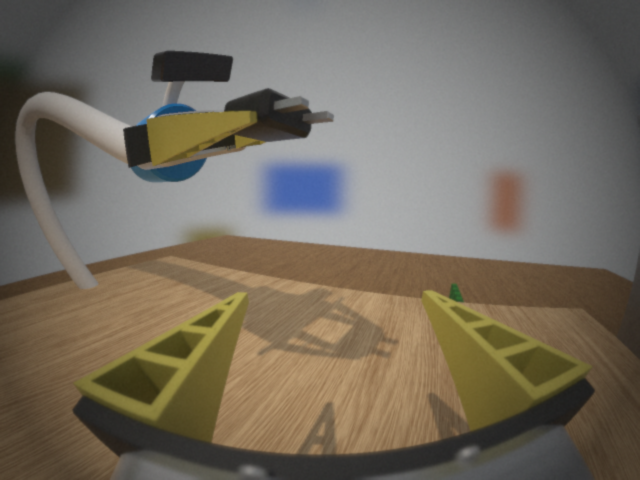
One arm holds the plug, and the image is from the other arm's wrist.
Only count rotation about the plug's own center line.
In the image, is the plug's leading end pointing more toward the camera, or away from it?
Toward

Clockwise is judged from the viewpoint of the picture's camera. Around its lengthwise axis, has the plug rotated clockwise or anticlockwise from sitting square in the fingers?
Clockwise

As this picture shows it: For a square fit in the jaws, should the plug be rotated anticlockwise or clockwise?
Anticlockwise

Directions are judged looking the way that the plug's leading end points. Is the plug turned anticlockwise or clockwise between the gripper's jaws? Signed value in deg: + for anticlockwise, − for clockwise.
15
